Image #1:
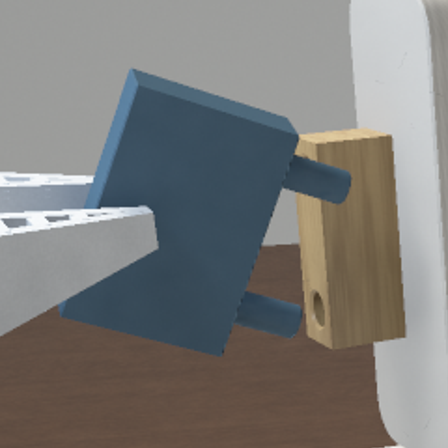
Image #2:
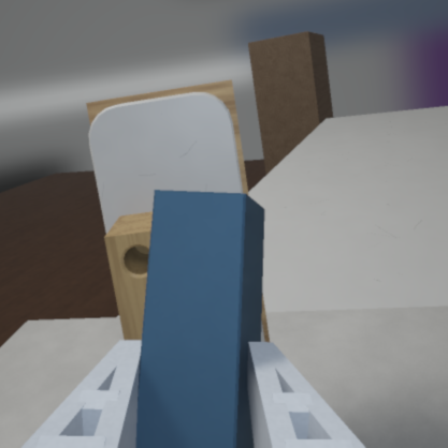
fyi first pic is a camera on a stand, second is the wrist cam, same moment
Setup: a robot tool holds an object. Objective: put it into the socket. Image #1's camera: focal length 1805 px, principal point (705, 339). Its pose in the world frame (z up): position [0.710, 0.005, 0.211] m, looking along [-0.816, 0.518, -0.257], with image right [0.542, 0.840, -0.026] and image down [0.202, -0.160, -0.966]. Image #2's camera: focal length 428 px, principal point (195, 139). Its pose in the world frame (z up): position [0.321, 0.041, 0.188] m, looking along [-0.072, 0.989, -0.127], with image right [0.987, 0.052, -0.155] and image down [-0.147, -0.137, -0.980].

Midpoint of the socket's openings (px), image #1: (311, 242)
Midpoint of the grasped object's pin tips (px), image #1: (321, 256)
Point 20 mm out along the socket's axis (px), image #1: (232, 253)
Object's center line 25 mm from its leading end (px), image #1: (215, 226)
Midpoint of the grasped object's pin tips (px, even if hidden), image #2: (237, 312)
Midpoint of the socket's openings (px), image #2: (148, 315)
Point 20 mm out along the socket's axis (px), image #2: (135, 359)
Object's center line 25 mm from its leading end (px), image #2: (219, 330)
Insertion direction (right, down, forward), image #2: [0.05, -0.14, 0.99]
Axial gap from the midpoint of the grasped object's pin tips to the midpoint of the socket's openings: 7.5 mm
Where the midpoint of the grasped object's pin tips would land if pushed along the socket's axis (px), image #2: (236, 298)
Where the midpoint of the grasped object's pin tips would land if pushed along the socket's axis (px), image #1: (351, 251)
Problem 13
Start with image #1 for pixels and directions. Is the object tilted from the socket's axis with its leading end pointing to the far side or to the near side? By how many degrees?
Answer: 3° to the near side
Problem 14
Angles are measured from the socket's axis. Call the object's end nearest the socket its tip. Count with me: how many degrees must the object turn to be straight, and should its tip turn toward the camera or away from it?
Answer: 3 degrees, away from the camera.
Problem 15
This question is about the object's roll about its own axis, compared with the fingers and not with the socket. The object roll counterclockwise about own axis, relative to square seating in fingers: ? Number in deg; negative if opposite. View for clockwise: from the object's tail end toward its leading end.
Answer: -3
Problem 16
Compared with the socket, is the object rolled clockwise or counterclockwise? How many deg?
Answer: 10° clockwise
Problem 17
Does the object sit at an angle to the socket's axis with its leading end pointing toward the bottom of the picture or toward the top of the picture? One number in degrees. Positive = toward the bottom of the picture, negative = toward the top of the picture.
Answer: +24
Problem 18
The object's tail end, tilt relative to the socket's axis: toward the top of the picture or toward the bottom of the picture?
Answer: Up
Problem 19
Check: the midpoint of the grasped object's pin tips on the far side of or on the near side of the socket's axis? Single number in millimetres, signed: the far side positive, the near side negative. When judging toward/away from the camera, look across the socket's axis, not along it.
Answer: -26.1
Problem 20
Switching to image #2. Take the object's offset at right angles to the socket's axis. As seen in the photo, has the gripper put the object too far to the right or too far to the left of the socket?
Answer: It has put it too far to the right.
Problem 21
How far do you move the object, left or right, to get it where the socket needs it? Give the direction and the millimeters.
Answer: 24.8 mm left
